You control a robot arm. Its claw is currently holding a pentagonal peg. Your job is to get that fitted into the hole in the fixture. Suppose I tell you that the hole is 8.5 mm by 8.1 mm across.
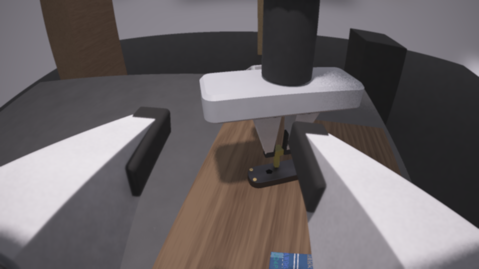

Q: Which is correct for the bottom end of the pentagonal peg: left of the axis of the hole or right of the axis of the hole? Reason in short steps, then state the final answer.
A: Leading end at (276, 165), hole at (269, 171)
Gap along the axis ≈ 1.3 mm
Pushed straight in, it lands at (276, 166)
Its miss has a component of 6.7 px right
Scale that way ≈ 0.83 px/mm
Offset = 6.7 / 0.83 = 8.1 mm
Answer: right

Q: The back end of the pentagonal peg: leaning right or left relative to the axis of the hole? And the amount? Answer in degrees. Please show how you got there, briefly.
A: Leading end at (276, 165)
20 mm back along its center line: (277, 153)
If it were straight, that would be at (277, 153)
The difference has a component of 0.5 px left
At about 0.87 px/mm, that's 0.5 / 0.87 = 0.6 mm
Its back end leans asin(0.6 / 20) = 2° that way, so its leading end points right
Answer: left, 2 degrees

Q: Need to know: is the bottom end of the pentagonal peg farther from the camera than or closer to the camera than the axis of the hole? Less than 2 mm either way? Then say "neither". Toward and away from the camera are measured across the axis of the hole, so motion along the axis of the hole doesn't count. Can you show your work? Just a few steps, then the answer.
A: Leading end at (276, 165), hole at (269, 171)
Gap along the axis ≈ 1.3 mm
Pushed straight in, it lands at (276, 166)
Its miss has a component of 5.8 px farther from the camera
Scale that way ≈ 0.59 px/mm
Offset = 5.8 / 0.59 = 9.8 mm
Answer: farther

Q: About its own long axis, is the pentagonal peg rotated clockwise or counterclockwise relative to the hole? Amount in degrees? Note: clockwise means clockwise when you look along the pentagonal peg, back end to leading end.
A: Can't tell exactly from this view: somewhere between 37 degrees clockwise and 16 degrees counterclockwise. A closer look or another angle would help.

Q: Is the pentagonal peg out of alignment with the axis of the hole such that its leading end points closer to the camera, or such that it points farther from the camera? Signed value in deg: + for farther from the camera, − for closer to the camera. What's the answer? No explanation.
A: 1

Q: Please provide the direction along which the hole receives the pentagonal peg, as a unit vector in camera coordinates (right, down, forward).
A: [0.03, 0.80, 0.60]

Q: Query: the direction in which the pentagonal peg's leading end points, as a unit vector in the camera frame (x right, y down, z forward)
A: [0.06, 0.79, 0.61]
